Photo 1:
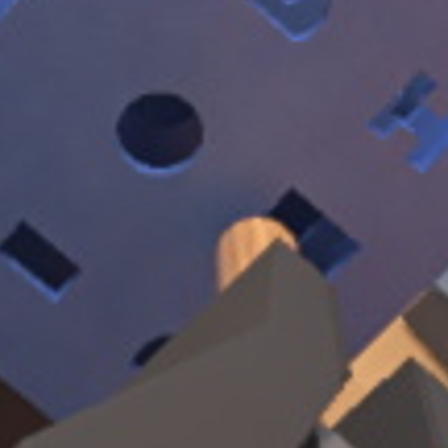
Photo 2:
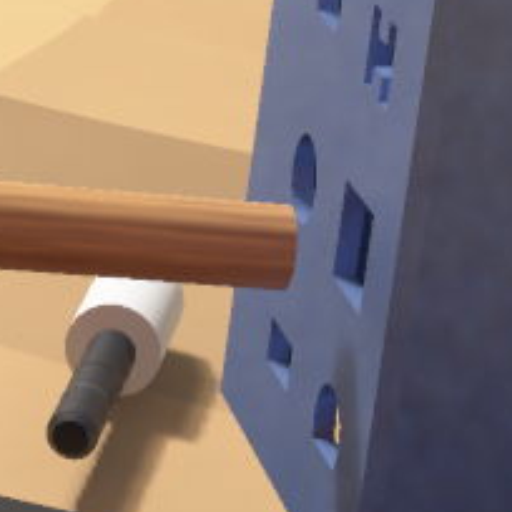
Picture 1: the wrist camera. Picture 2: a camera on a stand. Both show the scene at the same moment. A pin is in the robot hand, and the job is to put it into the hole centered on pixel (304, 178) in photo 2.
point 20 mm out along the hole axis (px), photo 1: [156, 194]
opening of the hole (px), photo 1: [159, 133]
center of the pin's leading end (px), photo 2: [285, 247]
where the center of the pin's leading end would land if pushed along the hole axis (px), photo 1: [255, 239]
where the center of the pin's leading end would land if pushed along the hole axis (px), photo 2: [339, 250]
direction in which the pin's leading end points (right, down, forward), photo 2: [0.98, 0.09, 0.16]
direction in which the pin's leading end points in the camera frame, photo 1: [0.02, -0.26, 0.97]
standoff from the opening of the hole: 0.0053 m
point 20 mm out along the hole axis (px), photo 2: [106, 167]
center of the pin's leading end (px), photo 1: [256, 257]
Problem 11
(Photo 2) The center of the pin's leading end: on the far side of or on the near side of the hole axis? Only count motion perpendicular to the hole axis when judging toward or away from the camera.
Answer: near side
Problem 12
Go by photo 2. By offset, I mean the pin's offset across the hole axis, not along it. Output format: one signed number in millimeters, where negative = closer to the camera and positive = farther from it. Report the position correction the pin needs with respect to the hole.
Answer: 13.3
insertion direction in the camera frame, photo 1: [0.02, -0.29, 0.96]
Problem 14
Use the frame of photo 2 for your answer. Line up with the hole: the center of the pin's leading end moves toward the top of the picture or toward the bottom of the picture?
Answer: up
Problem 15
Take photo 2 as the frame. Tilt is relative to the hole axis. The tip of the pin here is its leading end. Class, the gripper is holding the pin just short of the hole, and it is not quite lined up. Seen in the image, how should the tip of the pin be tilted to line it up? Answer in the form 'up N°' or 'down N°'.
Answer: up 2°
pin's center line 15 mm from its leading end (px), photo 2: [130, 235]
